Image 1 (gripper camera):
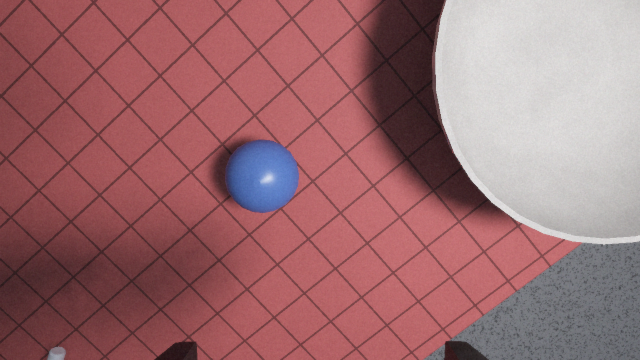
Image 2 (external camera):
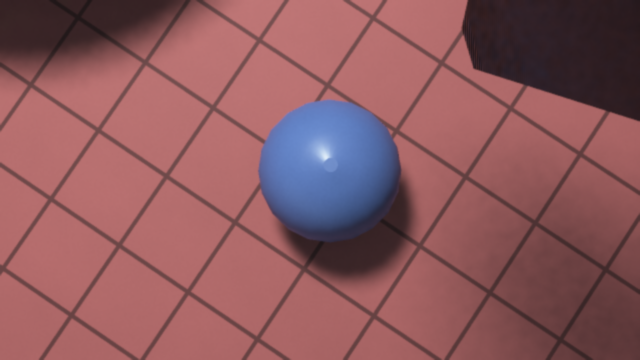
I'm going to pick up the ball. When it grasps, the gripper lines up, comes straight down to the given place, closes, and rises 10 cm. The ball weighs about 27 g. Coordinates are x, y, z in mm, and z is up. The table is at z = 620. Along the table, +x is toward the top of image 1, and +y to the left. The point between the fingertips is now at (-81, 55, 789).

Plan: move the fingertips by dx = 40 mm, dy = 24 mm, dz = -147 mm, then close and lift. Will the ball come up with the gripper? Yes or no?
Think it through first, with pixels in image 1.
Open fingertips: (225, 140) and (336, 140)
Their height above the table: 21 mm
Way in: clear.
The fingers overlap it by 14 mm from their tips.
They only catch its edge, so the first finger pushes it aside.
Answer: No
